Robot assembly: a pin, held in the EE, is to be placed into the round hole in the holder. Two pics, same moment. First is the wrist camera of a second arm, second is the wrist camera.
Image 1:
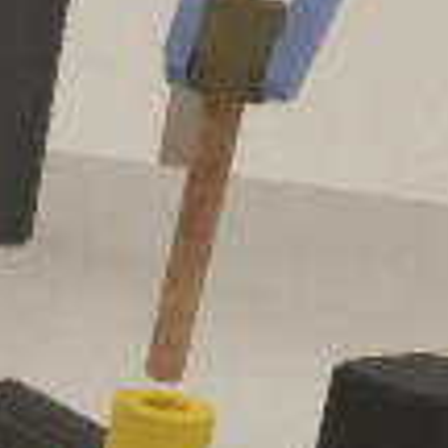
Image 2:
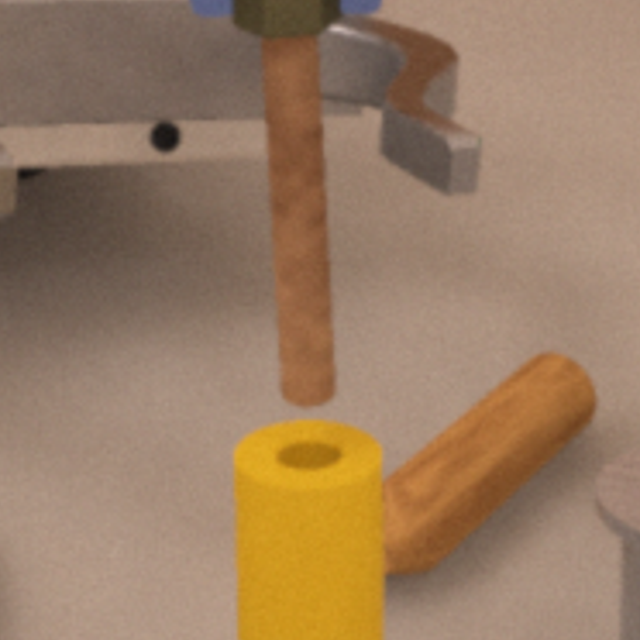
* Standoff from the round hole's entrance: 4.1 mm
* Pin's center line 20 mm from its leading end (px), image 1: x=197, y=223
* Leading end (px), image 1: x=162, y=378
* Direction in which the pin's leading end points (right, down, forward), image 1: [-0.17, 0.93, 0.32]
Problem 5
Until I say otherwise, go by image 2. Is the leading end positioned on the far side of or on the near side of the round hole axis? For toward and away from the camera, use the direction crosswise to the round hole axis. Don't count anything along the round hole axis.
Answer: Far side
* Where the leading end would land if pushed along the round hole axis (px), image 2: x=309, y=437
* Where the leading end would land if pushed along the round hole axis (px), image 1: x=157, y=408
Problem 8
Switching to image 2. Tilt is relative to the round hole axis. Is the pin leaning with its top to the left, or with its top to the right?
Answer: Top to the left
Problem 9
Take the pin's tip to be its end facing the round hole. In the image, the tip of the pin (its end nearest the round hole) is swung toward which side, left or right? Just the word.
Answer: right
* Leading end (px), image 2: x=309, y=396
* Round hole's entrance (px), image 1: x=165, y=403
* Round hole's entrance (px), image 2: x=308, y=453
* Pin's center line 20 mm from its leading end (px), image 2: x=297, y=189
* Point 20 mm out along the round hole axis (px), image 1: x=193, y=251
